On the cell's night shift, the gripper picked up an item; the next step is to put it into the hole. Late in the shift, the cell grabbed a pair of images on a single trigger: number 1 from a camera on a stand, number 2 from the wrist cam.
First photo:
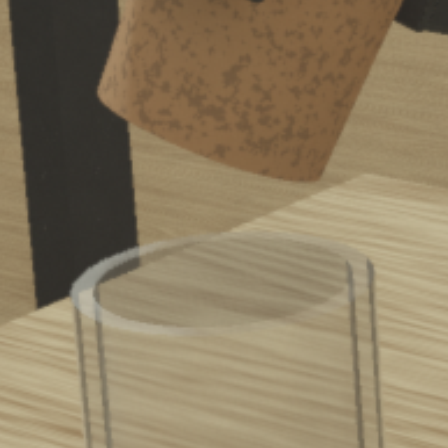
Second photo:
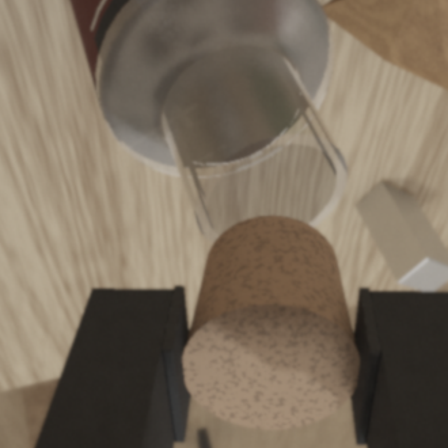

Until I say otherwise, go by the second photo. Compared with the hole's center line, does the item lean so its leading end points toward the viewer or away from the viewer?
Away

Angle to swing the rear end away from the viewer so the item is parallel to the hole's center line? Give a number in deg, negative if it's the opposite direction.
22

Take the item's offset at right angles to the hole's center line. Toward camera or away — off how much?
2.8 mm away from the camera.

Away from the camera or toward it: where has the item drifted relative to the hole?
Away from it

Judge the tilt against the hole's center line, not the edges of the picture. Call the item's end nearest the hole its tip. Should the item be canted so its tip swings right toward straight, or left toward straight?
Left

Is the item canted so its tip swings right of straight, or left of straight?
Right
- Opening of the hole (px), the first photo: (222, 280)
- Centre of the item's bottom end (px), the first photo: (209, 133)
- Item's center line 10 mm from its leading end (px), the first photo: (244, 44)
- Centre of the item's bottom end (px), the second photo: (271, 272)
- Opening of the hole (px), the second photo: (272, 198)
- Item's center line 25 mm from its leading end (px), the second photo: (270, 368)
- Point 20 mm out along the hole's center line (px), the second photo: (309, 277)
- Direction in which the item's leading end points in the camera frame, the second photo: [0.02, -0.63, 0.77]
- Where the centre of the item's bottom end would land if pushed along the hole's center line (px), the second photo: (249, 218)
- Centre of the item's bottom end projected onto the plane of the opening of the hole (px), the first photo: (219, 260)

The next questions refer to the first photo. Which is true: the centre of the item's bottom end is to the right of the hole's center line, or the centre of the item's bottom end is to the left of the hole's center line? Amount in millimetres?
Left, 0.2 mm
